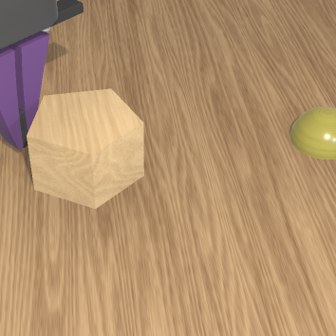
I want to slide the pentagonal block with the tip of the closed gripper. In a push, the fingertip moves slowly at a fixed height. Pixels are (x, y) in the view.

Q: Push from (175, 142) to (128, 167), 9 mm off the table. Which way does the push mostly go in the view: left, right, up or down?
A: left

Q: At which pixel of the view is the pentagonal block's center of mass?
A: (85, 145)

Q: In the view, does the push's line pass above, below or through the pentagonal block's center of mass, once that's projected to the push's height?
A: Below it

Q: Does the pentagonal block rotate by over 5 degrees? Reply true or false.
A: true
